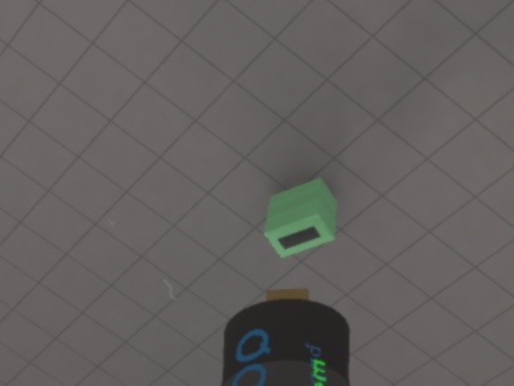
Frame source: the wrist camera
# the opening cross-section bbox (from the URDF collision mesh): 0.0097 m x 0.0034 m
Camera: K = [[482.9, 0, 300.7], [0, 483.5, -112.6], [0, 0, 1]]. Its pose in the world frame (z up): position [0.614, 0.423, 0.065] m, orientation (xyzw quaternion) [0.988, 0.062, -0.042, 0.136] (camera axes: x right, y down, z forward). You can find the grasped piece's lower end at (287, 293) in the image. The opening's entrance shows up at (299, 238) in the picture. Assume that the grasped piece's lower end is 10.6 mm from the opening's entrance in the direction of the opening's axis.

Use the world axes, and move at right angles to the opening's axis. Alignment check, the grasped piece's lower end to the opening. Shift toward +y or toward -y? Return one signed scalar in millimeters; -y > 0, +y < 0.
-1.7

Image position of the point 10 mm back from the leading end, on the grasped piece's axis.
(286, 347)

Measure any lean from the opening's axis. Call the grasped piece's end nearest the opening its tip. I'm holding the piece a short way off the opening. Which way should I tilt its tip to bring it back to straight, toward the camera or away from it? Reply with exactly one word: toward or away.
toward

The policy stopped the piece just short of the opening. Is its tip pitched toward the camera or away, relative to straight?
Its tip is pitched away from the camera.

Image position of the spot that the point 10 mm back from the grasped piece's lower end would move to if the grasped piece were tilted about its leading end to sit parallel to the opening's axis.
(281, 351)

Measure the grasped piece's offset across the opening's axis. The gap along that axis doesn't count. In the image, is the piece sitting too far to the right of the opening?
No

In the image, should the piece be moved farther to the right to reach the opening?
Yes

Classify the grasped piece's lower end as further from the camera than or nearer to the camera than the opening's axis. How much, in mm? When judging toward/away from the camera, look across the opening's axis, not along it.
Further, 1.7 mm

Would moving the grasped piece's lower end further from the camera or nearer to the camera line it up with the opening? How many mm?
Nearer, 1.7 mm

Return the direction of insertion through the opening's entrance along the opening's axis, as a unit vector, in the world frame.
[0.00, 0.00, -1.00]

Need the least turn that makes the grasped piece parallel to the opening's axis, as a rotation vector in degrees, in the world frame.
[7, -5, 0]

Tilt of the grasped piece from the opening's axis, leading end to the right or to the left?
Left

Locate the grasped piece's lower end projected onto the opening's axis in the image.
(293, 288)

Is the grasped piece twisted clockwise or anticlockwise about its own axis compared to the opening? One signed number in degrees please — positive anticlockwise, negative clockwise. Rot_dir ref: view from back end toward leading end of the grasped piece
-26.4

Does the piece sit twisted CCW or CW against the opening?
It sits twisted 26.4° CW.

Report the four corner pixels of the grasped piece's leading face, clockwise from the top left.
(267, 290), (307, 287), (307, 296), (268, 298)

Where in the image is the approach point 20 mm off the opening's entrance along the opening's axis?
(287, 342)

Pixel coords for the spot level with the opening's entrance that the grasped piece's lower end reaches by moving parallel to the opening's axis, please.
(293, 242)

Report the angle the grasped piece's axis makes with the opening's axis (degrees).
8.2°
